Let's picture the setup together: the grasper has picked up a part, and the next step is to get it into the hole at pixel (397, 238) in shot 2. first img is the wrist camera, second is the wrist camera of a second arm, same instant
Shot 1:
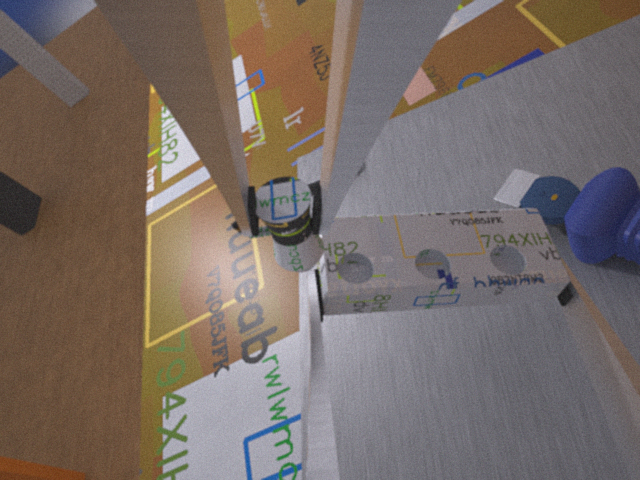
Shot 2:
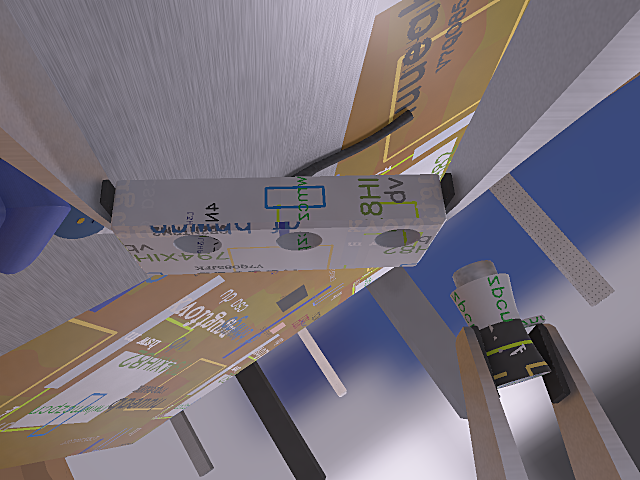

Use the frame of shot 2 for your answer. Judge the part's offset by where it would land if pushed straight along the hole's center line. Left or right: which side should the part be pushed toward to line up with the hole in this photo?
left
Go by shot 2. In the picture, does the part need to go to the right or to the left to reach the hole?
It needs to go to the left.
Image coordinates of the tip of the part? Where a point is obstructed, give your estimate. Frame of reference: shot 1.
(301, 258)
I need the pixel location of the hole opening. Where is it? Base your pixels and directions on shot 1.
(355, 268)
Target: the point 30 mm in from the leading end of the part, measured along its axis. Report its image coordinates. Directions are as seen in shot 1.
(284, 207)
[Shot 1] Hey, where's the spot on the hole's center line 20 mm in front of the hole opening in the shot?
(361, 236)
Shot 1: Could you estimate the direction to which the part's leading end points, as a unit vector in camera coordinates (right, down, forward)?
[0.14, 0.55, 0.82]
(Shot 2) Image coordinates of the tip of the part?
(472, 269)
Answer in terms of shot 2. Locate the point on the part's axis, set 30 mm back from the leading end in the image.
(512, 365)
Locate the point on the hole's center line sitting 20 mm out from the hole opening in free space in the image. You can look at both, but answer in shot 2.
(405, 299)
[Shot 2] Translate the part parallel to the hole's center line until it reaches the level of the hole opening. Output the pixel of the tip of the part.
(465, 233)
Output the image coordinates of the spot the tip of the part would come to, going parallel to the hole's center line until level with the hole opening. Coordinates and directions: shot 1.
(301, 275)
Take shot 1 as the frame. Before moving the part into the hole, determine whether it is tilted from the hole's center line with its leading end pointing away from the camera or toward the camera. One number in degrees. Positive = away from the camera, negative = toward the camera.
4
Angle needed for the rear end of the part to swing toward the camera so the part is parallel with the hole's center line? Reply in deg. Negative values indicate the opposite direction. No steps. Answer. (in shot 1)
-4
